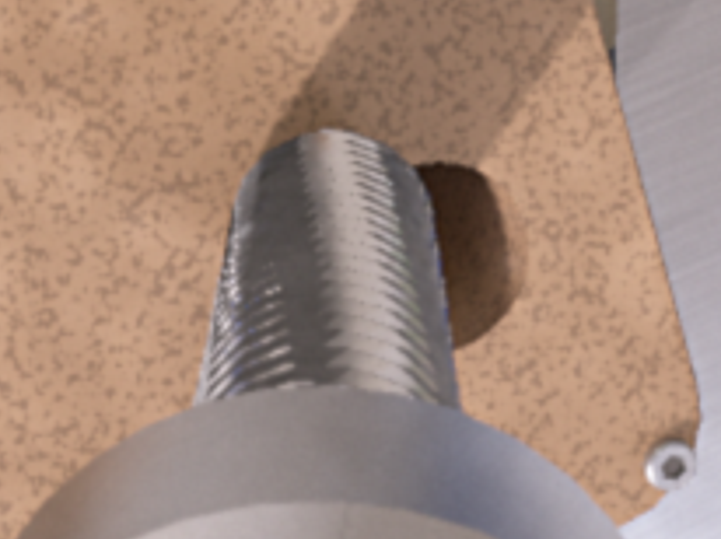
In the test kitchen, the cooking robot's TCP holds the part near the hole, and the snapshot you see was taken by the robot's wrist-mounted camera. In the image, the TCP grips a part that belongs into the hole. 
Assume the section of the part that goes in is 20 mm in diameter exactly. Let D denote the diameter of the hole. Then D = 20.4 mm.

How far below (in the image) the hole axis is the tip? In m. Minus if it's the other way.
-0.005
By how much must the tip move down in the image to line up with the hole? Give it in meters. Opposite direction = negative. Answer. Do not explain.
0.005
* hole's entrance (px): [432, 259]
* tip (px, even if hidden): [331, 224]
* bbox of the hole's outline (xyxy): [334, 161, 528, 356]
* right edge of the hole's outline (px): [529, 252]
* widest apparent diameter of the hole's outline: 203 px
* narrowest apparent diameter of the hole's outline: 186 px
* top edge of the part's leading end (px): [331, 134]
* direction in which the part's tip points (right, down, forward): [0.00, -0.15, 0.99]
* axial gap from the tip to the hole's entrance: 0.003 m
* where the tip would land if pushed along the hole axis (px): [324, 214]
